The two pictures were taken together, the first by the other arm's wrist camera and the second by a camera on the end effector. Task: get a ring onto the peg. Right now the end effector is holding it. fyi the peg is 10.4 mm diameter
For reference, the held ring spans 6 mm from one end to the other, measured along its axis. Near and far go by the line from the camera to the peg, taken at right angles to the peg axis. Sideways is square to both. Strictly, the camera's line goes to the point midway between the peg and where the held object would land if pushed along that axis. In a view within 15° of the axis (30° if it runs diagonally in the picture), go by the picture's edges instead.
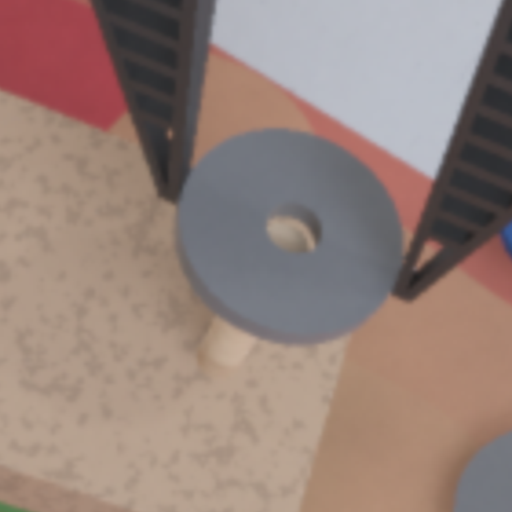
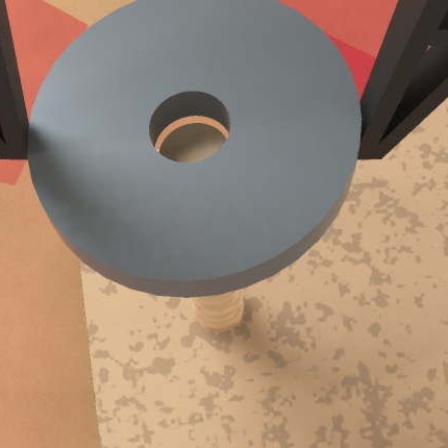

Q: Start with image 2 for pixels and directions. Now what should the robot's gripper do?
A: It's lined up and straight, so guide it straight on.
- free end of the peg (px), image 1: (284, 246)
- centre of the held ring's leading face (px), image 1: (286, 241)
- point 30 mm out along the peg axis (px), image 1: (326, 173)
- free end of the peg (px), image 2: (194, 154)
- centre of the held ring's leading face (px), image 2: (193, 150)
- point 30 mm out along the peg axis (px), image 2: (170, 5)
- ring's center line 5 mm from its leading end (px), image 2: (190, 130)
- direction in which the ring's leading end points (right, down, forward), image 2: [0.15, 0.27, 0.95]
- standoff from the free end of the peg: 1.6 mm
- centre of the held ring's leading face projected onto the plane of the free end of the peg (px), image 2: (194, 156)
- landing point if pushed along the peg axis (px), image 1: (284, 244)
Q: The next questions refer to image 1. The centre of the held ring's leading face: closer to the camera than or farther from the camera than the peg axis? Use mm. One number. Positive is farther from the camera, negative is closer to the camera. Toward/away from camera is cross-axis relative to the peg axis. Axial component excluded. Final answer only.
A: 0.3
